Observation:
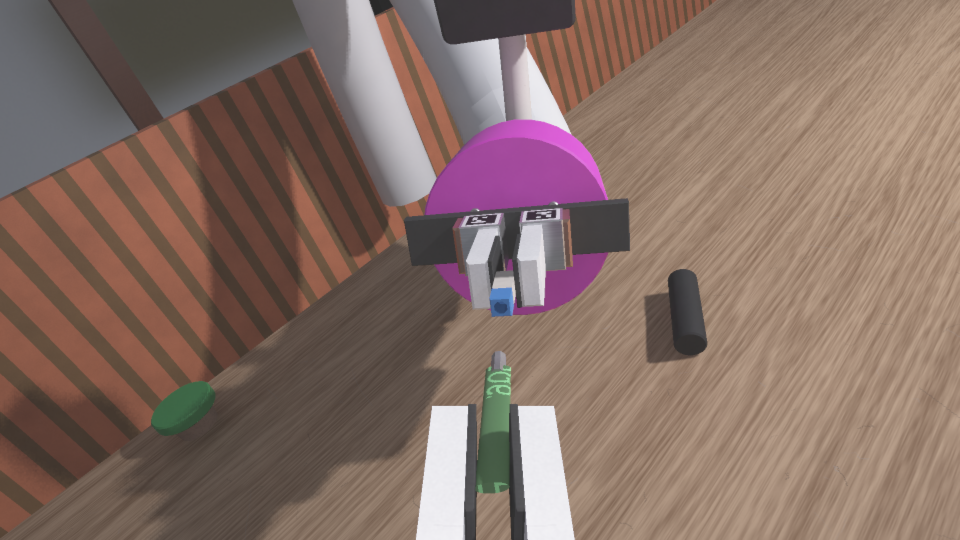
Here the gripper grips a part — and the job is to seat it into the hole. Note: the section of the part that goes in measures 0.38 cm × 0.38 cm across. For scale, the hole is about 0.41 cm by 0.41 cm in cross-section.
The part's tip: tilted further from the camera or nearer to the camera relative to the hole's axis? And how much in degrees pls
3 degrees further

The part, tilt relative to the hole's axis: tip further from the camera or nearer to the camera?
Further

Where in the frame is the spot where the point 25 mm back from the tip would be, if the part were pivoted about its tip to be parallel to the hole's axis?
(489, 411)

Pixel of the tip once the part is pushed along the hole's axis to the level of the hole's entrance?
(506, 316)

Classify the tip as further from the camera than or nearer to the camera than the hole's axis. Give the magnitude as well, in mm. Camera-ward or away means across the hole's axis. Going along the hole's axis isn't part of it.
3 mm further

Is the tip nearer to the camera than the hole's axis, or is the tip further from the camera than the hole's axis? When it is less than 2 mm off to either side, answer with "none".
Further

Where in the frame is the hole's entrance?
(500, 307)

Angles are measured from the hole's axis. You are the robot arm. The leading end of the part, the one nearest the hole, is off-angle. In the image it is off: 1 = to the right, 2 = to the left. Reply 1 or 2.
2

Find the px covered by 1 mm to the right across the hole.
3.1

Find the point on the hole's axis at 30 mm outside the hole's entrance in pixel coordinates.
(490, 356)

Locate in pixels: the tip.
(498, 356)
